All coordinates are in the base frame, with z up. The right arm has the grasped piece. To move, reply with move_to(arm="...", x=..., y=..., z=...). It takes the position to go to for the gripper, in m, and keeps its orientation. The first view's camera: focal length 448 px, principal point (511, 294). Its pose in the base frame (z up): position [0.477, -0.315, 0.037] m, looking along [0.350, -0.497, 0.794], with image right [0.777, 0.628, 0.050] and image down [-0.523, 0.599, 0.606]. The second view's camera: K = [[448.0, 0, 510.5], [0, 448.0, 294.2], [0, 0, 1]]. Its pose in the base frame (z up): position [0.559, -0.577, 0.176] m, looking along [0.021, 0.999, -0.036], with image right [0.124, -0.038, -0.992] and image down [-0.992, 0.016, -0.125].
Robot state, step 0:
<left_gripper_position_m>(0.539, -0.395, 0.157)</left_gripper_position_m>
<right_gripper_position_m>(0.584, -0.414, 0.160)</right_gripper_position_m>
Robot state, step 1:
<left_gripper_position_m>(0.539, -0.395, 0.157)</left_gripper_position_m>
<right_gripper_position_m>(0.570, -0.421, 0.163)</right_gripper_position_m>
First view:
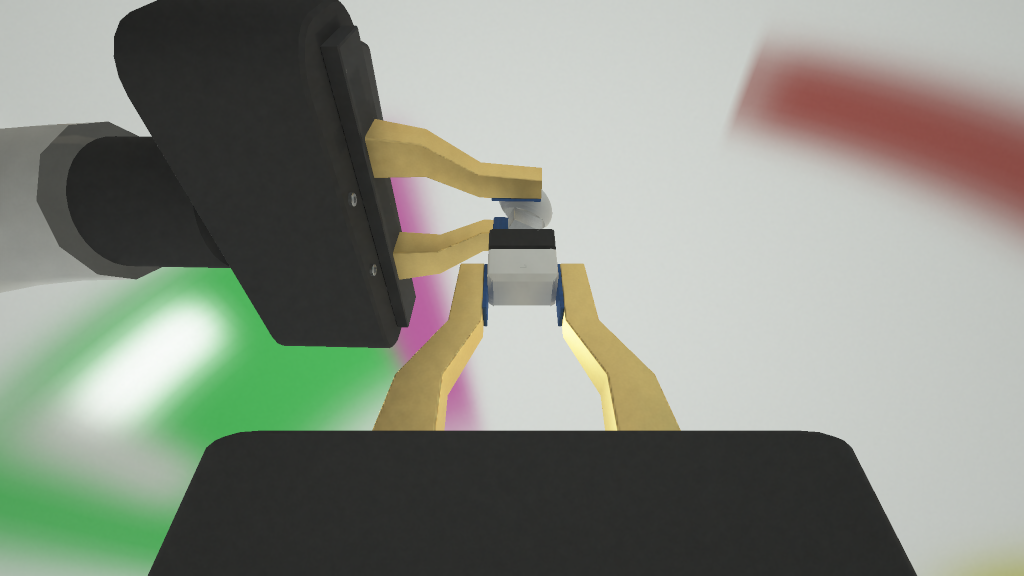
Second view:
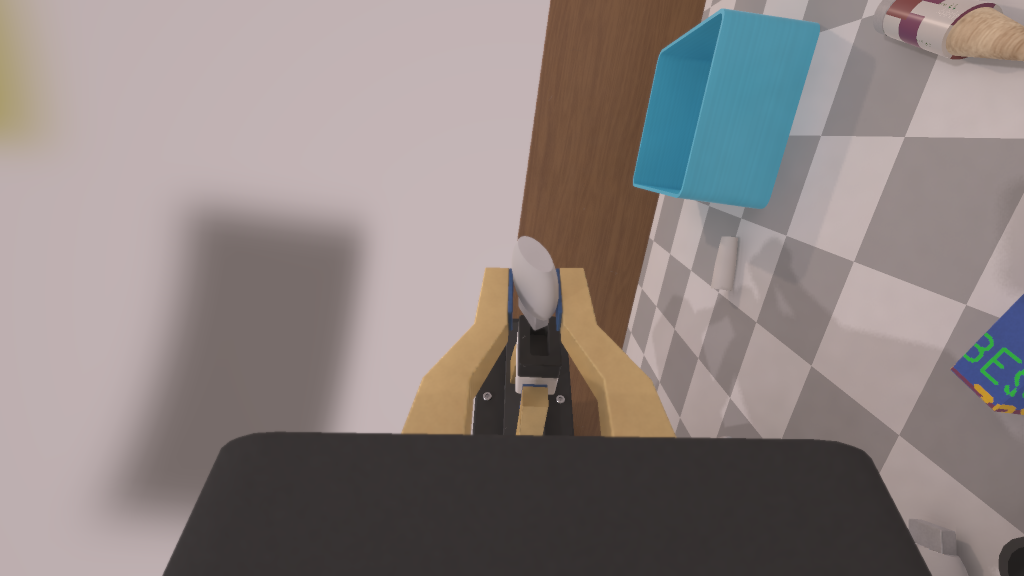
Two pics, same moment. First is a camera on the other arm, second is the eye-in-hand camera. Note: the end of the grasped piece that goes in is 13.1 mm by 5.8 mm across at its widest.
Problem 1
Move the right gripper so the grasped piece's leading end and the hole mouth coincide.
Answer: move_to(arm="right", x=0.561, y=-0.413, z=0.159)
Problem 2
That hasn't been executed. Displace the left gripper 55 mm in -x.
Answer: move_to(arm="left", x=0.484, y=-0.395, z=0.157)
